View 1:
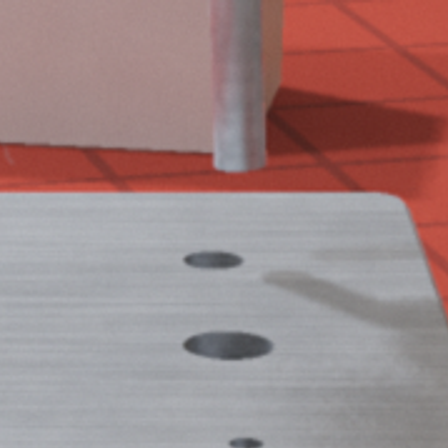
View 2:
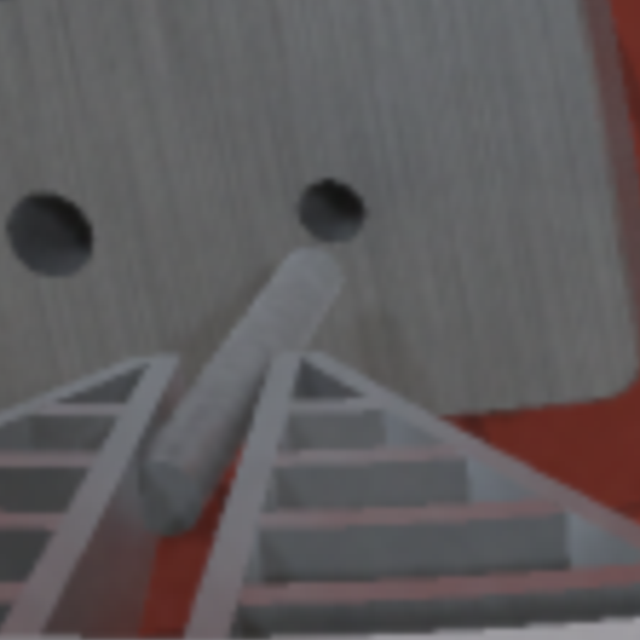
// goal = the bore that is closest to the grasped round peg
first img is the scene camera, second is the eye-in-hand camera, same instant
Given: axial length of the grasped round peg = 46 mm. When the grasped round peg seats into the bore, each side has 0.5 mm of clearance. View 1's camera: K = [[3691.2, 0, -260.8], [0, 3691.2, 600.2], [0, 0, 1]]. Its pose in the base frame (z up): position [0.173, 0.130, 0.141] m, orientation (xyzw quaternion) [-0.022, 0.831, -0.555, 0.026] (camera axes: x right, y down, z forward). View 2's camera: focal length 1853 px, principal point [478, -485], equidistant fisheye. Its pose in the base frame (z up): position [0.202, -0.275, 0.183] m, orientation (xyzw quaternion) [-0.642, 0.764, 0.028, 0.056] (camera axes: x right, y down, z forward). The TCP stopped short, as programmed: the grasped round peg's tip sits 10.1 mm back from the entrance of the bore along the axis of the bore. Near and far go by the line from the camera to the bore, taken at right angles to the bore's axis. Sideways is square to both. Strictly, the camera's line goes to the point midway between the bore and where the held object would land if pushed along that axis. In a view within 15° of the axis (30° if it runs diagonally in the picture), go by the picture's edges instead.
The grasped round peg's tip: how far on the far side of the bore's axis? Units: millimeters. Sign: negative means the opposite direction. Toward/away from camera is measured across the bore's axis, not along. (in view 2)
1.9

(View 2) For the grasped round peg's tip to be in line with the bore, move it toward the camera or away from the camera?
Toward

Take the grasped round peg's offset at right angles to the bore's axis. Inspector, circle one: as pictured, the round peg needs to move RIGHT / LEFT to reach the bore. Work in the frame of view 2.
Left

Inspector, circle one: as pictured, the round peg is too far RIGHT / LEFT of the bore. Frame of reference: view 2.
Right

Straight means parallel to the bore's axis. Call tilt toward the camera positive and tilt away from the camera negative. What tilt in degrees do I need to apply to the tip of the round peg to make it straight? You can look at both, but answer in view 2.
+3°

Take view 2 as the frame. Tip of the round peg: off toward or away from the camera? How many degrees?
Away, 3°

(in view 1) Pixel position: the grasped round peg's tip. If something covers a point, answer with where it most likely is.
[240, 164]

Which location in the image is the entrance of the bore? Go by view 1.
[213, 260]

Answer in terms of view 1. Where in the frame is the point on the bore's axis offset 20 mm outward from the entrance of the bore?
[219, 68]

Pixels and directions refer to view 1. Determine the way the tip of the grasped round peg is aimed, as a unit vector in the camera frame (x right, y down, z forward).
[0.08, 0.93, 0.36]

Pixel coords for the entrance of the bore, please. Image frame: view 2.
[331, 211]

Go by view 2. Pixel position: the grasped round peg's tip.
[311, 276]

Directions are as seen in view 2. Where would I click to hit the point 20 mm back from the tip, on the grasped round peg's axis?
[257, 356]

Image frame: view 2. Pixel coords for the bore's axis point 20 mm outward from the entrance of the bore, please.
[281, 293]

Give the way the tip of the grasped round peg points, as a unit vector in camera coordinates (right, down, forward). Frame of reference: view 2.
[0.11, 0.09, 0.99]

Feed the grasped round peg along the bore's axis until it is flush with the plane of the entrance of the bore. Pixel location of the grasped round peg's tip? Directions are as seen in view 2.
[334, 236]

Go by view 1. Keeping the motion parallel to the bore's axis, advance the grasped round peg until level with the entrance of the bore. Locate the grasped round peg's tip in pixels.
[236, 260]
